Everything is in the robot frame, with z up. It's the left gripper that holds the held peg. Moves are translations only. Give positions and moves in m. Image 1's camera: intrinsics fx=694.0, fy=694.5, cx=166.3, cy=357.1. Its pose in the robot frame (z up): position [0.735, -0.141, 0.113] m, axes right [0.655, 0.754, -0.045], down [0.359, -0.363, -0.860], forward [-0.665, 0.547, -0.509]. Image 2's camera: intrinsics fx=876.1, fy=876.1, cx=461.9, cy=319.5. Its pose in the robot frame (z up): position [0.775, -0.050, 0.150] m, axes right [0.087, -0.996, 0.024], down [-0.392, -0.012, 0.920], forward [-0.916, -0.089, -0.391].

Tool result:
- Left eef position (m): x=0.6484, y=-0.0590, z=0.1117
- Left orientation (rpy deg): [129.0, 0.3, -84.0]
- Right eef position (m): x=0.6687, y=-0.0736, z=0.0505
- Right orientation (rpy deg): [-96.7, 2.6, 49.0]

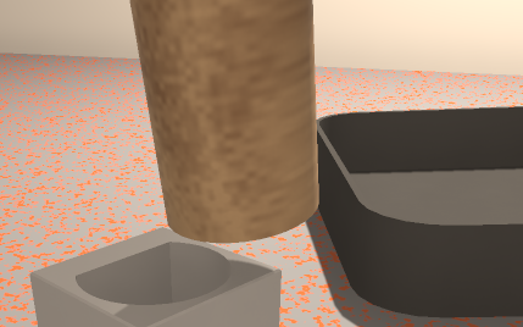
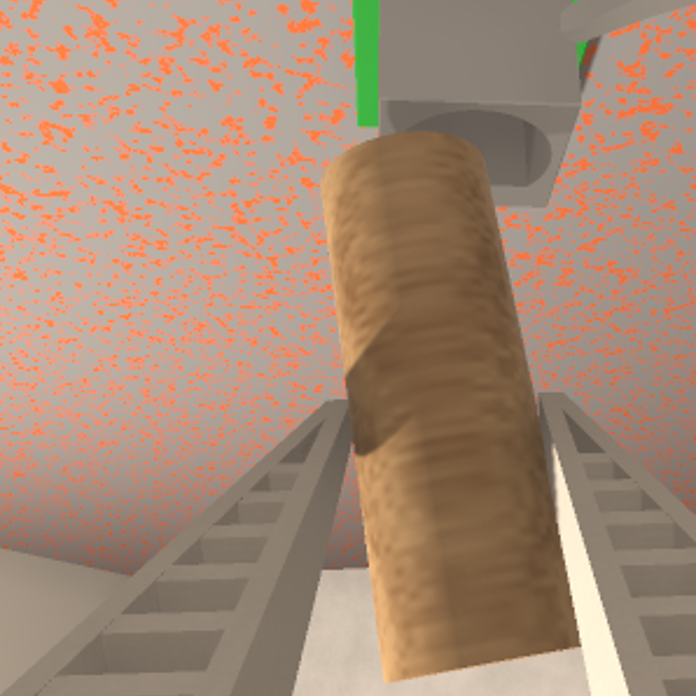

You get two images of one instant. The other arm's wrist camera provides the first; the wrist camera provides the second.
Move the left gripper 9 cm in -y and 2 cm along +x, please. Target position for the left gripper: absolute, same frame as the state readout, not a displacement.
x=0.6684, y=-0.1490, z=0.1117
